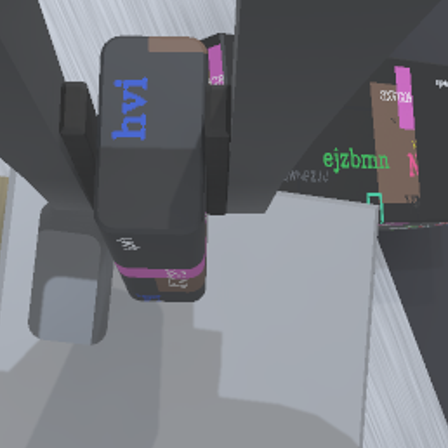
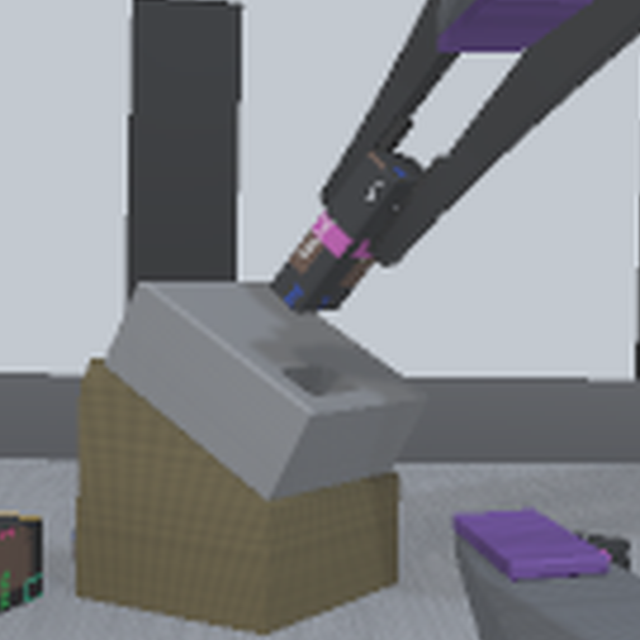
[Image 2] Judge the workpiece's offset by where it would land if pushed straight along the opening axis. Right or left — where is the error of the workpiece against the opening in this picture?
Left

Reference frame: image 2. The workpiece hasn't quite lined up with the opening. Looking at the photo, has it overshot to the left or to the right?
It has overshot to the left.

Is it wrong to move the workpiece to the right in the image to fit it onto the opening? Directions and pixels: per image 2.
No

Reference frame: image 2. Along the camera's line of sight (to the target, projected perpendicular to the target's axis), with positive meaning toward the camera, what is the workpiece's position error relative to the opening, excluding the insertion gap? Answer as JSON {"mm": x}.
{"mm": -1.4}

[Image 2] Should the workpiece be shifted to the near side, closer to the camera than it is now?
Yes

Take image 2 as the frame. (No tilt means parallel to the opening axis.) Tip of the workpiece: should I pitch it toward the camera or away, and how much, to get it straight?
Toward, 7°

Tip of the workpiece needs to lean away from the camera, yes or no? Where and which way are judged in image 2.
No

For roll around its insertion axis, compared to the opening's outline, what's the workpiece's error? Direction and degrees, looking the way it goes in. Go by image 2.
Counterclockwise 4°

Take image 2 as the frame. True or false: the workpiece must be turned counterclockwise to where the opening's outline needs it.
False

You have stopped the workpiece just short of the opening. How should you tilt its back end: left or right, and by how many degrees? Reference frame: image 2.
Left, 11°

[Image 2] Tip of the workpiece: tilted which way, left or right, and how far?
11° to the left

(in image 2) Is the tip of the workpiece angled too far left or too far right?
Too far left
